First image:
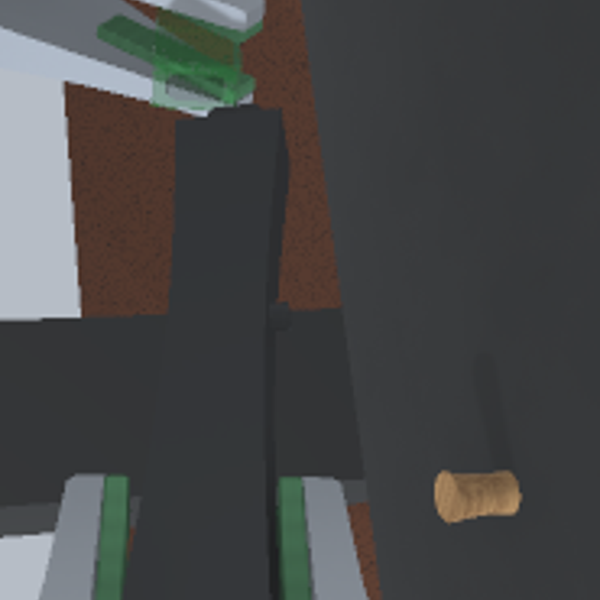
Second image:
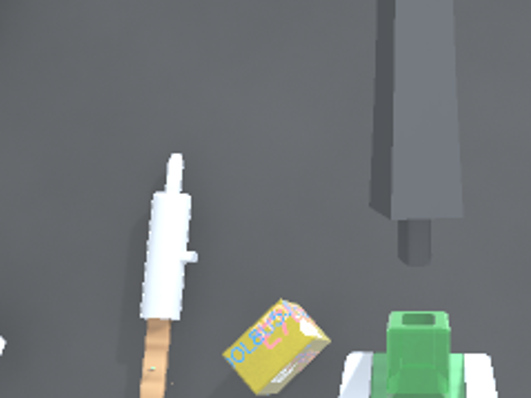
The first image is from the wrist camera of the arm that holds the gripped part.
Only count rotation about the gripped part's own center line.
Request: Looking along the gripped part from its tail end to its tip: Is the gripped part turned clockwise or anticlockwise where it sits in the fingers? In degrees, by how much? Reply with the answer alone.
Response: Anticlockwise, 10°
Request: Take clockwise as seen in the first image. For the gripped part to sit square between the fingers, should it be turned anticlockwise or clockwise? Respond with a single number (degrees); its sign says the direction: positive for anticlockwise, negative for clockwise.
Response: -10
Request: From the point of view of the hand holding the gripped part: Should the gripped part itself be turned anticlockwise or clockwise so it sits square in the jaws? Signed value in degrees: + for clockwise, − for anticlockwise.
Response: +10
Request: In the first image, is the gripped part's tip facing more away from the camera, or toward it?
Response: Away
